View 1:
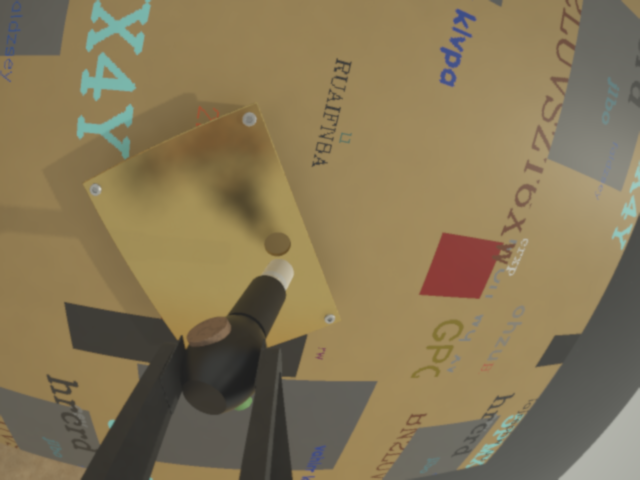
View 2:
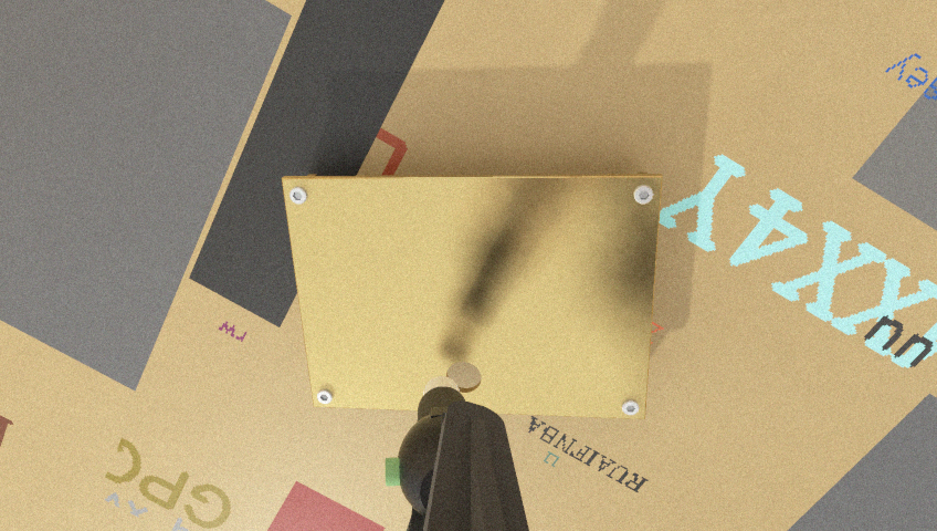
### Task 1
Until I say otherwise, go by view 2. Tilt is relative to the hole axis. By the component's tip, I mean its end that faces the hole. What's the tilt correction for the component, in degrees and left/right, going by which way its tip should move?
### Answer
5.9° right
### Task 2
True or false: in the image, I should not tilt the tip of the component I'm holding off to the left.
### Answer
True
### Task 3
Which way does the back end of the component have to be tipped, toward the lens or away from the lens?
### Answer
Away from the lens
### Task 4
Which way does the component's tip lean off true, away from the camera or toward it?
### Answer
Away
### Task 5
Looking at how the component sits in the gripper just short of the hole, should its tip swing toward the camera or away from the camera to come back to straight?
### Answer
Its tip should swing 19.1° toward the camera.
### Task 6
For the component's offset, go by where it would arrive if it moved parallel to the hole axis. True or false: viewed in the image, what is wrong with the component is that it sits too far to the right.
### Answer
False
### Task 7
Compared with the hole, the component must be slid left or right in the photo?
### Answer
Right
